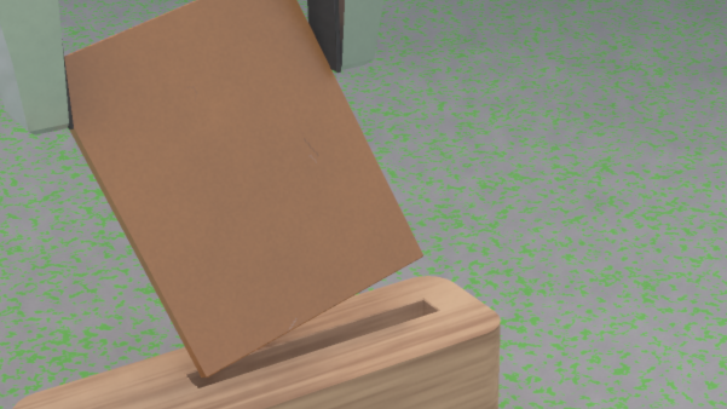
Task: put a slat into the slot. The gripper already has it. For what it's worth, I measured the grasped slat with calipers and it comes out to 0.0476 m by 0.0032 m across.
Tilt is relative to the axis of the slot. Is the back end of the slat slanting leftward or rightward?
It slants leftward.

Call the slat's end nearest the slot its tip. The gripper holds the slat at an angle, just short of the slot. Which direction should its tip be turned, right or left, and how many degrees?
Left, 24.1 degrees

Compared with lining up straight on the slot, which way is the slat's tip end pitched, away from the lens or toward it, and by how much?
Toward the lens, 22.3°

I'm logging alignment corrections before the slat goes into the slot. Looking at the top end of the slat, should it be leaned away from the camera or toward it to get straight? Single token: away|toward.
toward

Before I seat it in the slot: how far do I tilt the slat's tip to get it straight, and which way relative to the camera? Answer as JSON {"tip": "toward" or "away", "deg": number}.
{"tip": "away", "deg": 22.3}
